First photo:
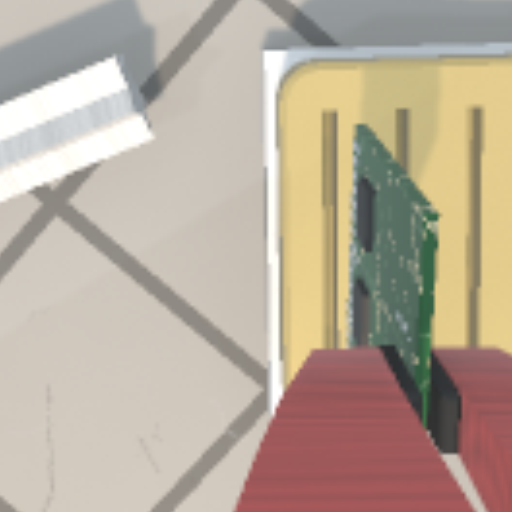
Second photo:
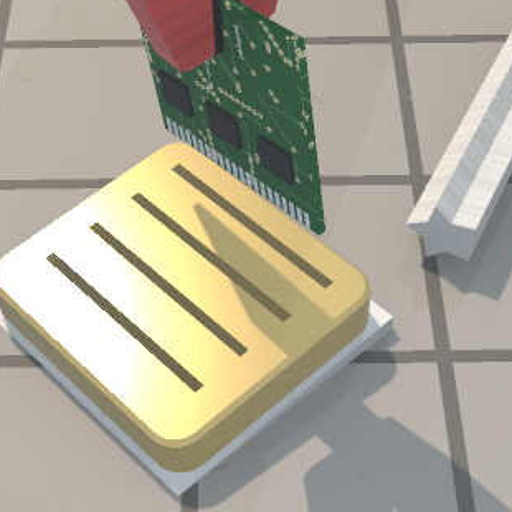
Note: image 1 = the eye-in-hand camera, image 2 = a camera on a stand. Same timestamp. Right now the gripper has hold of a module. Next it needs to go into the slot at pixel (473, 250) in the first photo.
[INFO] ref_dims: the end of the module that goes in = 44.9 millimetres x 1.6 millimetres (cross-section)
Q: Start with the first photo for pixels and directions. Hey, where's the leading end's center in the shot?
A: [354, 275]

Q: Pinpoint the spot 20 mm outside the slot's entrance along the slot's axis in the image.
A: [510, 284]

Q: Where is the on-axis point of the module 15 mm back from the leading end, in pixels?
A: [373, 316]

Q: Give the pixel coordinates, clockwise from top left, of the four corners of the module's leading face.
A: [354, 125], [365, 125], [354, 414], [343, 415]

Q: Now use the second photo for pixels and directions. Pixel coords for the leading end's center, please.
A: [241, 177]

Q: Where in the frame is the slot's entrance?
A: [165, 286]

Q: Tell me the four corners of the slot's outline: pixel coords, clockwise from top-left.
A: [88, 227], [96, 221], [248, 349], [240, 356]

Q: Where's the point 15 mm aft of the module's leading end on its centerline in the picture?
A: [229, 116]

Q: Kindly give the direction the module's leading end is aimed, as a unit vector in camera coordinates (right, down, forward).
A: [0.14, 0.59, 0.79]

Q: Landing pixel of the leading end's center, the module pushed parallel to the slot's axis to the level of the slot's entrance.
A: [245, 229]

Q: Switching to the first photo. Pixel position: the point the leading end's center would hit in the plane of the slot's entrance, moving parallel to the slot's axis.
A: [340, 250]

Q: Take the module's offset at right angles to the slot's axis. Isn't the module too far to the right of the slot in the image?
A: No

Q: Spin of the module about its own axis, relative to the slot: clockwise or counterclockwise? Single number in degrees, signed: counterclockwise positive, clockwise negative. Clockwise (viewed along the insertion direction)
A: -1

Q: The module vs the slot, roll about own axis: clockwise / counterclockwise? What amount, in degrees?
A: clockwise, 1°

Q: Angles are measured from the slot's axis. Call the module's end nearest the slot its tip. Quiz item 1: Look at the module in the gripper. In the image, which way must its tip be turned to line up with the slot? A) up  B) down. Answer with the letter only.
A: B

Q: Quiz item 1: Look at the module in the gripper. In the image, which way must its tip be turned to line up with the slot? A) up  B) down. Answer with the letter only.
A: B

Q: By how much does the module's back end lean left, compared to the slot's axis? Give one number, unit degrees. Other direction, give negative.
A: -1

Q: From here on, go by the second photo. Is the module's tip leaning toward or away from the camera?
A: It's leaning toward the camera.
